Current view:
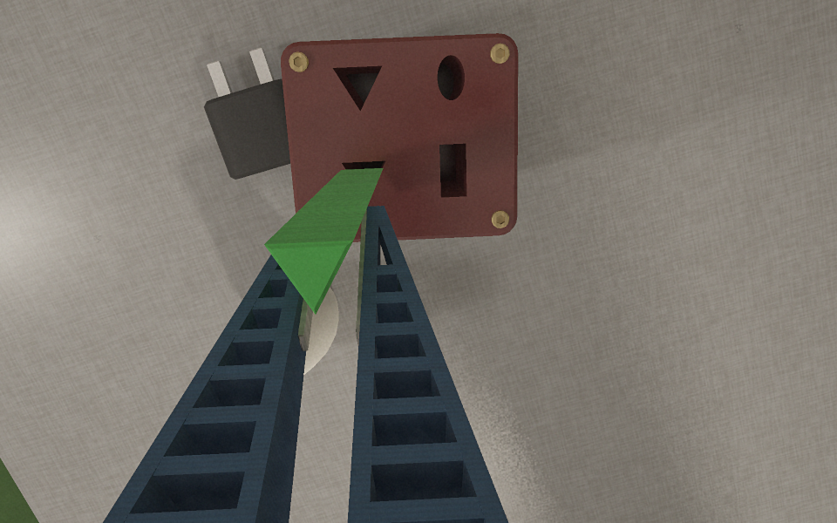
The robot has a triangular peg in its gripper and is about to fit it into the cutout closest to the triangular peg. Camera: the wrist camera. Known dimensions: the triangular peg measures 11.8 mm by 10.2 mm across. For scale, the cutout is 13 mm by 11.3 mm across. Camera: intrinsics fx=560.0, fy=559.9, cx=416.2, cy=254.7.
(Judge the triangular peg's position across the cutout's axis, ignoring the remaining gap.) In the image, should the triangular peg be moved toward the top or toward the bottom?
Top

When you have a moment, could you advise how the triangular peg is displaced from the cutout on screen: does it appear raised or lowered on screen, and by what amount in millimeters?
Lowered, 0.9 mm

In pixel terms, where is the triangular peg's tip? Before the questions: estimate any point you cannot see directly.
(363, 180)

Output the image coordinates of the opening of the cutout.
(364, 174)

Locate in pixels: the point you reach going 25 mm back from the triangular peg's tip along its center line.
(354, 194)

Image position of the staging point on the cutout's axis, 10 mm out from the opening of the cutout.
(362, 179)

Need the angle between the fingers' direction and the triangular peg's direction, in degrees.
28

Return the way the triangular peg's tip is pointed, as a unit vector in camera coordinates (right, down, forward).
[-0.01, -0.26, 0.97]

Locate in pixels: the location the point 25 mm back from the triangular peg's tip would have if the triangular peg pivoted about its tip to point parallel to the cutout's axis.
(355, 194)

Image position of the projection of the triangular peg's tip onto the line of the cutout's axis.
(363, 177)

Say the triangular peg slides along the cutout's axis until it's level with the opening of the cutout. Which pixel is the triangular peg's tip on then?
(364, 178)
